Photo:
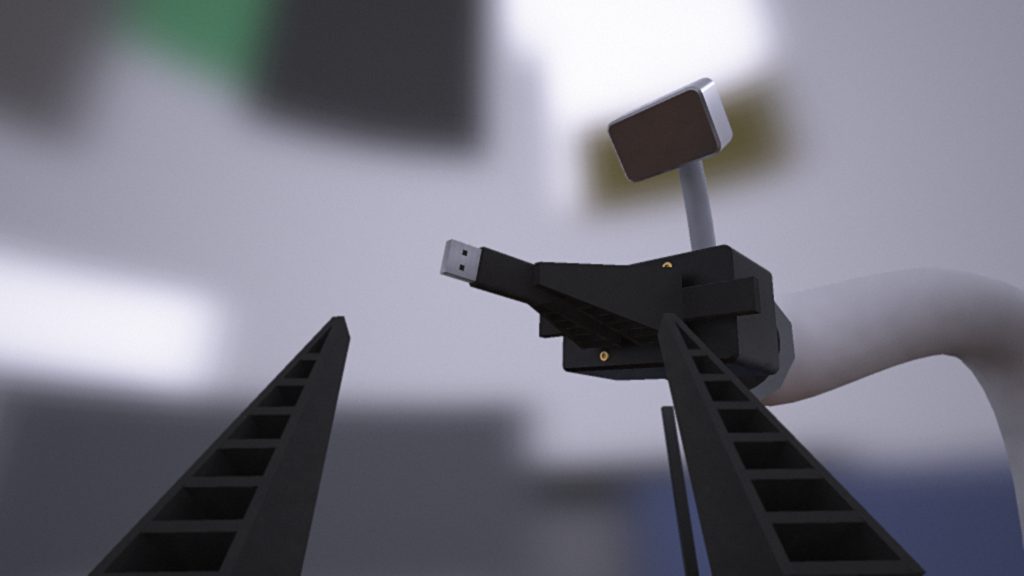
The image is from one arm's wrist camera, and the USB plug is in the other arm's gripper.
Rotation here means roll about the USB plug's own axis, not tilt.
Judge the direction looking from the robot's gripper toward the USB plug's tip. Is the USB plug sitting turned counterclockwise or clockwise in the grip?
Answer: Counterclockwise
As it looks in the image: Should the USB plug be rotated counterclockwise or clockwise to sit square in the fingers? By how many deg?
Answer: 7° counterclockwise
